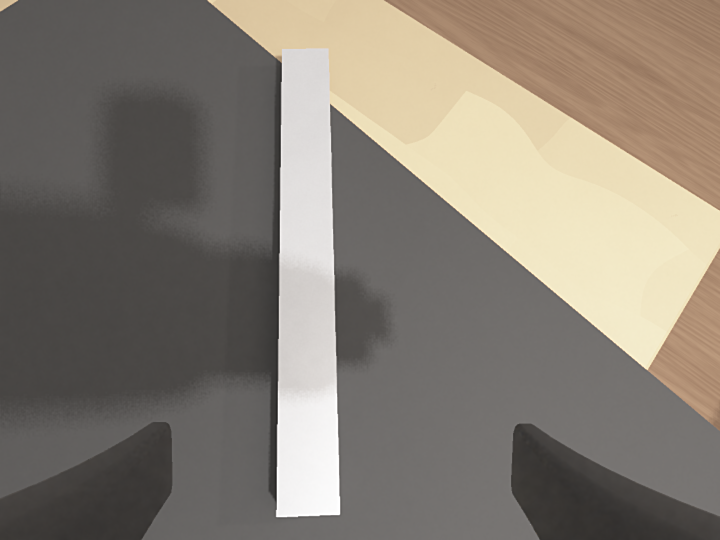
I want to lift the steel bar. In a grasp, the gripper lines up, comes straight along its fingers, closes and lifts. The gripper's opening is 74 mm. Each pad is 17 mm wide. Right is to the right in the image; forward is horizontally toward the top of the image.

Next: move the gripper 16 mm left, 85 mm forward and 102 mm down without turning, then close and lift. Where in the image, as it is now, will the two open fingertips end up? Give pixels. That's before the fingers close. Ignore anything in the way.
(227, 255) and (391, 257)

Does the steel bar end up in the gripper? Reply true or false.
true

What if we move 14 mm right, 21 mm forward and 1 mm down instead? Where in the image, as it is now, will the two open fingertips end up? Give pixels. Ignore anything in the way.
(243, 362) and (558, 364)

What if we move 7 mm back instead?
(165, 494) and (513, 494)
